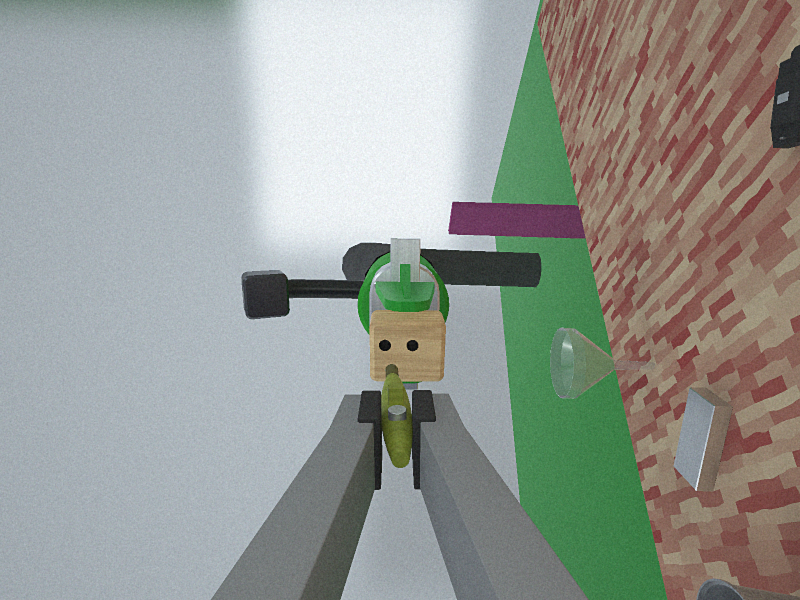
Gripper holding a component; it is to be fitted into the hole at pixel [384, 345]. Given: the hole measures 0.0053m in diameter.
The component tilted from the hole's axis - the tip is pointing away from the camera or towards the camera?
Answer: Away
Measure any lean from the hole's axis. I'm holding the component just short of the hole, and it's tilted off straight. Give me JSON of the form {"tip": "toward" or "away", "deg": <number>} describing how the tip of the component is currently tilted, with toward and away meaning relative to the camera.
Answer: {"tip": "away", "deg": 2}
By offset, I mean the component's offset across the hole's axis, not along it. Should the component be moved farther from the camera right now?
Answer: Yes
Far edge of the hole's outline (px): (384, 351)
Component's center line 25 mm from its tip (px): (394, 402)
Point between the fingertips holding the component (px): (396, 423)
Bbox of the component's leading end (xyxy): [385, 363, 397, 375]
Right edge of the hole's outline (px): (391, 345)
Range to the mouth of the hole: 19.6 cm
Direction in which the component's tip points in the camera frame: [-0.06, -0.26, 0.96]
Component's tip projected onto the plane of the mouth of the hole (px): (392, 338)
